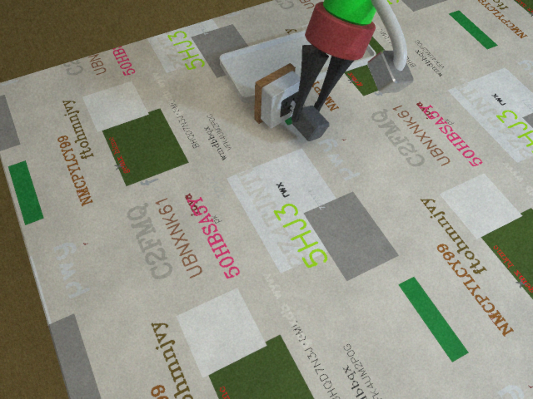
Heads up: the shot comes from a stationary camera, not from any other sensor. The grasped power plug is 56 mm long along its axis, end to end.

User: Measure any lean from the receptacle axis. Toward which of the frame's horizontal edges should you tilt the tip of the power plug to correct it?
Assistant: Toward the bottom edge
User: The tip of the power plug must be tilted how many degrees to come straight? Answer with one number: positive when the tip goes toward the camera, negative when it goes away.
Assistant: -6°
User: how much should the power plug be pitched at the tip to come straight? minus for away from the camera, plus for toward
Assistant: -6°
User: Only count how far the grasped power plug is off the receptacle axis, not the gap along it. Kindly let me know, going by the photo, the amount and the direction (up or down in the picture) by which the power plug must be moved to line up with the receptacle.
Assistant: Down, 3.2 mm
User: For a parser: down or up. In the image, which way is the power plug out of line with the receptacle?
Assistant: up
